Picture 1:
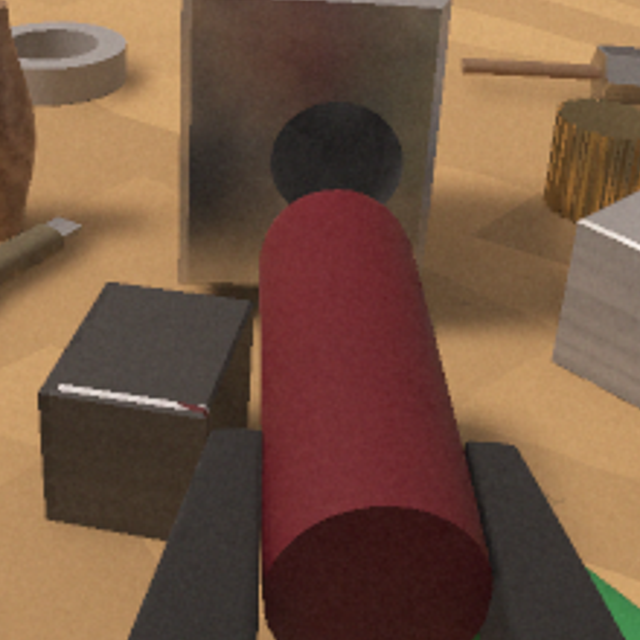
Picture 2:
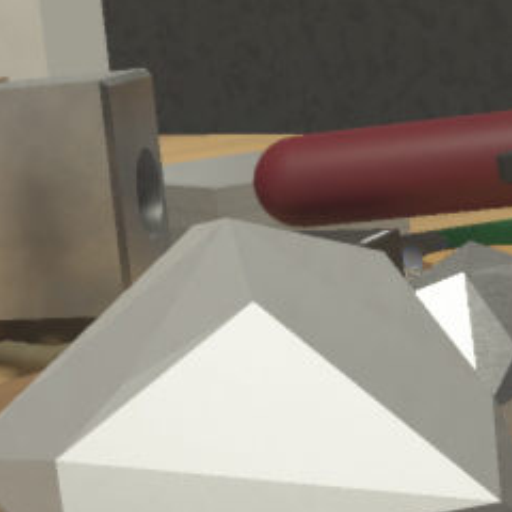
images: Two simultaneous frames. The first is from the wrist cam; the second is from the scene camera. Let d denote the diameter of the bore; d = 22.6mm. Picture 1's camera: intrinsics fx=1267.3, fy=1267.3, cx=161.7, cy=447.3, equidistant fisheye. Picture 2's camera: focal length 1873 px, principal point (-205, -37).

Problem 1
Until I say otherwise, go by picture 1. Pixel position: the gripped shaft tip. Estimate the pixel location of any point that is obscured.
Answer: (332, 235)

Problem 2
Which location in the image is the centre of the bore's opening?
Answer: (337, 163)

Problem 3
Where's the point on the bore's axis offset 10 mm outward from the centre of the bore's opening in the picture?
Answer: (339, 188)

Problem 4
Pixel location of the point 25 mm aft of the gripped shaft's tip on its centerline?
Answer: (343, 313)

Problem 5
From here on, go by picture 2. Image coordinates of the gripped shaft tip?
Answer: (255, 186)

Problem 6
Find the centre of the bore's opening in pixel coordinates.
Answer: (149, 192)

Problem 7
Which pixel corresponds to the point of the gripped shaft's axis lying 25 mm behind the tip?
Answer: (359, 175)

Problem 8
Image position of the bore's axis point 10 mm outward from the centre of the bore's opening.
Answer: (188, 189)

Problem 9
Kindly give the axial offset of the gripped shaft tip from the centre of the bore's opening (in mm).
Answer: 27.0

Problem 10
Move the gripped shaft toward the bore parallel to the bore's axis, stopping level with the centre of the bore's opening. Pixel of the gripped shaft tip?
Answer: (147, 193)

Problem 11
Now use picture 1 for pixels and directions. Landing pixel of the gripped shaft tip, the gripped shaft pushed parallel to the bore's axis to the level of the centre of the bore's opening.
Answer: (326, 163)

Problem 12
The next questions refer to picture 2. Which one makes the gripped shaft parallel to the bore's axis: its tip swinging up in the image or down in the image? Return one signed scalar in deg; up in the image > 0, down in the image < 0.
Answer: 3

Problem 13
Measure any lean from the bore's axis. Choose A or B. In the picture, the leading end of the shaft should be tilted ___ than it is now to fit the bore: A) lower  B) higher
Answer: B

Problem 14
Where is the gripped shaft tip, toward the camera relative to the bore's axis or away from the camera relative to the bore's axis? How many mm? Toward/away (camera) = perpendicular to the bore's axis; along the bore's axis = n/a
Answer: 1.8 mm toward

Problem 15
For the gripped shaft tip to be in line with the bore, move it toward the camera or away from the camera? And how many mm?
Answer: 1.8 mm away

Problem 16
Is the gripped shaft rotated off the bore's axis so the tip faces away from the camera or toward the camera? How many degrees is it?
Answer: 1° toward

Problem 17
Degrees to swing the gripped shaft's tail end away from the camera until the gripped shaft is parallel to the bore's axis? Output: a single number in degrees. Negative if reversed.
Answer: -1

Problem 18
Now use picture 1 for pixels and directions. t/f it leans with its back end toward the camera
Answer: true

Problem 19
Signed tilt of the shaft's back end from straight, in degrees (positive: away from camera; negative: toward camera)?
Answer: -2°
